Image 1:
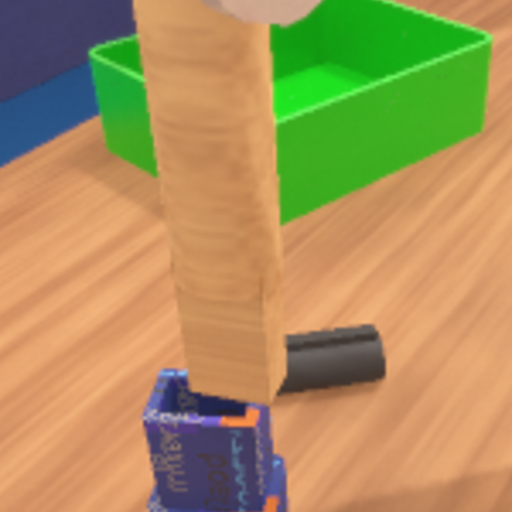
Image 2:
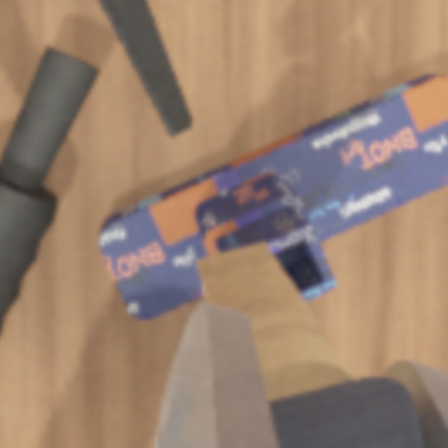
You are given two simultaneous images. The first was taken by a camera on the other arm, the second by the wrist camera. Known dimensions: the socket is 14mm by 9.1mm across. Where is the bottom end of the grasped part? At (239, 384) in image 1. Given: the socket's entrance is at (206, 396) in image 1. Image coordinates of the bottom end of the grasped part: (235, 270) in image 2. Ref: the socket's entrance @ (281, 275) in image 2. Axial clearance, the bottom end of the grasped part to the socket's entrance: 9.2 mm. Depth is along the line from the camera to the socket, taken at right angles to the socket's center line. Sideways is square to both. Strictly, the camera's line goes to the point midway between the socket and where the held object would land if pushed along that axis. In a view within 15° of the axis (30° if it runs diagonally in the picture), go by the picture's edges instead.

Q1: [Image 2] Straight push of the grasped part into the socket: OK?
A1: No. Turn the grasped part 10.4 deg anticlockwise, as seen from its back end. Shift the grasped part 0.7 cm to the right and 0.8 cm away from the viewer. Then guide it straight in.
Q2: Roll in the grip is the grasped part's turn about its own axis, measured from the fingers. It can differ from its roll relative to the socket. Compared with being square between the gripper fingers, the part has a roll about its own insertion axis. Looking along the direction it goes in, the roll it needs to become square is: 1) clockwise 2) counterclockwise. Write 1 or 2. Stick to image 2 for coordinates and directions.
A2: 1
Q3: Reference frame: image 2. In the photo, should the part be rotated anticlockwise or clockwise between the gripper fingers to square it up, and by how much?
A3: It should be rotated 30.9° clockwise between the fingers.
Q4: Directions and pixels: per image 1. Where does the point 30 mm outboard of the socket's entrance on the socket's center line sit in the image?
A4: (184, 231)
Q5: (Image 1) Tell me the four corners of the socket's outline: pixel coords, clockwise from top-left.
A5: (169, 376), (255, 381), (245, 418), (155, 412)
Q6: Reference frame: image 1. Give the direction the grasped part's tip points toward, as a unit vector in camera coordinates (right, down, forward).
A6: [-0.02, 0.75, 0.66]
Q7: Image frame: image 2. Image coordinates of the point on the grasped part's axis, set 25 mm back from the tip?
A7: (255, 314)
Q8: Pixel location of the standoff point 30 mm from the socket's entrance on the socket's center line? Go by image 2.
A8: (313, 328)
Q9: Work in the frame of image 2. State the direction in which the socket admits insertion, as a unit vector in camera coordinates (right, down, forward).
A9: [-0.09, -0.07, 0.99]
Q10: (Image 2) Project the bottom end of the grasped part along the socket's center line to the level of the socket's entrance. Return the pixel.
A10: (229, 257)
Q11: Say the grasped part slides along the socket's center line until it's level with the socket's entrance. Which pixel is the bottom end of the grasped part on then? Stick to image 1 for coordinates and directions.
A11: (244, 430)
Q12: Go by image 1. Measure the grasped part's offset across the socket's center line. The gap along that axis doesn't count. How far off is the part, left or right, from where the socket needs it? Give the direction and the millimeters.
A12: 5 mm right
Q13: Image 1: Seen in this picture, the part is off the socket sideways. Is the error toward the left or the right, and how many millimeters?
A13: Toward the right, 5 mm
